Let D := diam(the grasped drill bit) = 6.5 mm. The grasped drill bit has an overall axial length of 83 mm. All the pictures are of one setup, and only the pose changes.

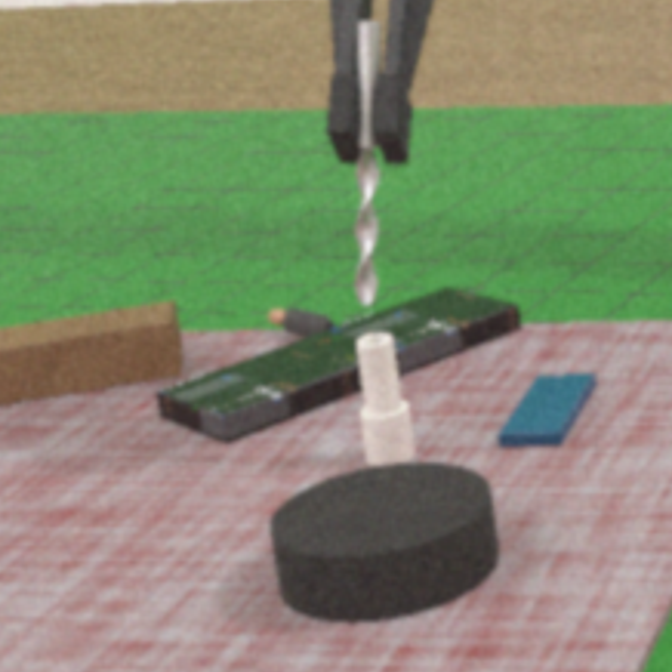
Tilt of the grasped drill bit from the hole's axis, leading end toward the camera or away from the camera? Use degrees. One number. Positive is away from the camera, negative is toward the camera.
-9
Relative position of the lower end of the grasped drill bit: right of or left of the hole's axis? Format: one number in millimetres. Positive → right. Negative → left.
-0.9
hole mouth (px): x=374, y=339
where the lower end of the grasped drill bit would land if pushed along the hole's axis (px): x=370, y=335

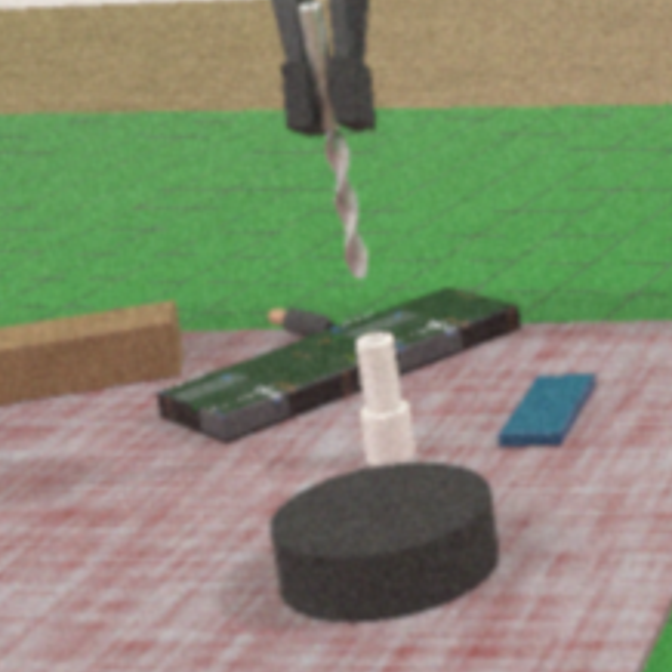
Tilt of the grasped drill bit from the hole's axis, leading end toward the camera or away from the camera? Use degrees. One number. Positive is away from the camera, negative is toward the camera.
5
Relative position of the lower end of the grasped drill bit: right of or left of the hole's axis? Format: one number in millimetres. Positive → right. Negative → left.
-1.7
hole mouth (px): x=374, y=339
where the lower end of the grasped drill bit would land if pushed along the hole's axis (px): x=368, y=338

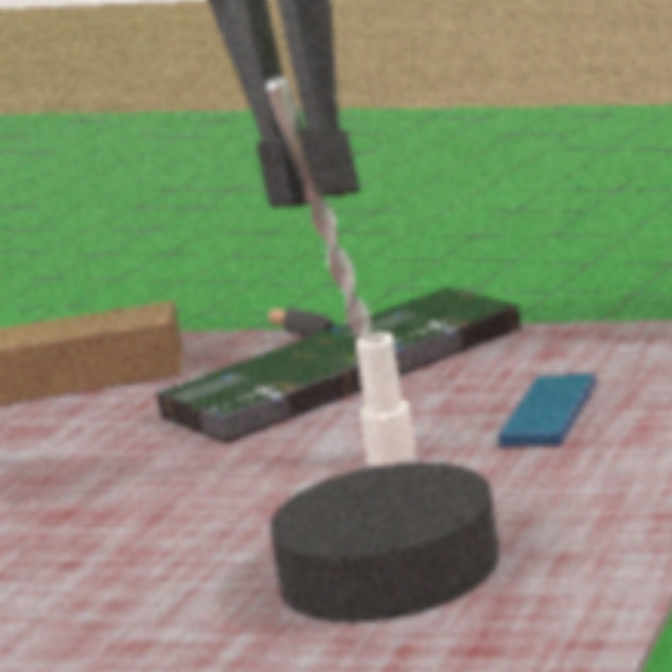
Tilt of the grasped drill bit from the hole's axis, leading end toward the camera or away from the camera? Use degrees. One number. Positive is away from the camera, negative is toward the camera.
6
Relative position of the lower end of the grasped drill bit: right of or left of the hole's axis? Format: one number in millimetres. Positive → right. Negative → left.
-2.8
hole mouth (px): x=374, y=339
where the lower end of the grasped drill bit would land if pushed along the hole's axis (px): x=364, y=336

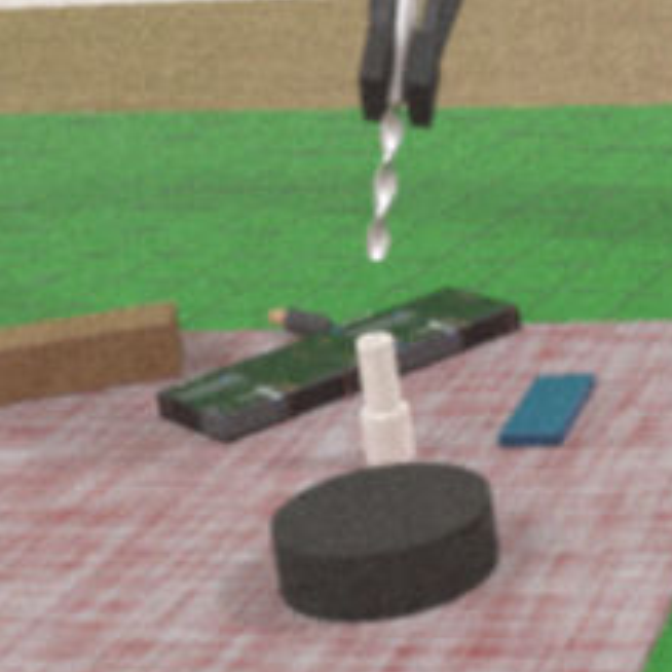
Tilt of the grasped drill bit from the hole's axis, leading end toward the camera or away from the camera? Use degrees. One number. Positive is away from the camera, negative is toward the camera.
-15
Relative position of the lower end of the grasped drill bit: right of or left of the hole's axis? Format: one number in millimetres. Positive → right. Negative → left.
3.7
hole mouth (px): x=374, y=339
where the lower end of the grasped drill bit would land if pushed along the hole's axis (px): x=387, y=338

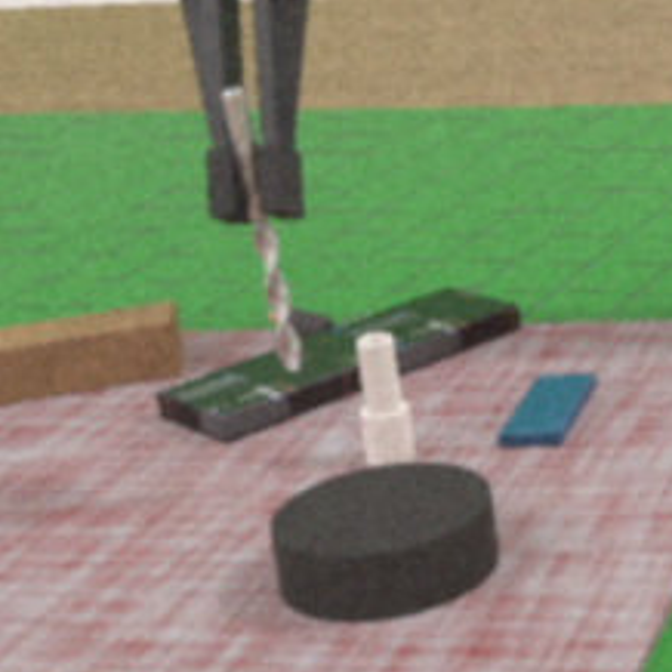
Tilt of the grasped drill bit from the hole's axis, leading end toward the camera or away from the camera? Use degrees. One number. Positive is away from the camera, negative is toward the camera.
2
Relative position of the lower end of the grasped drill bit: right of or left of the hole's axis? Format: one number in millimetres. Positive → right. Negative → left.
-24.3
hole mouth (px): x=374, y=339
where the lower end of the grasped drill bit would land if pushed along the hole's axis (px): x=292, y=367
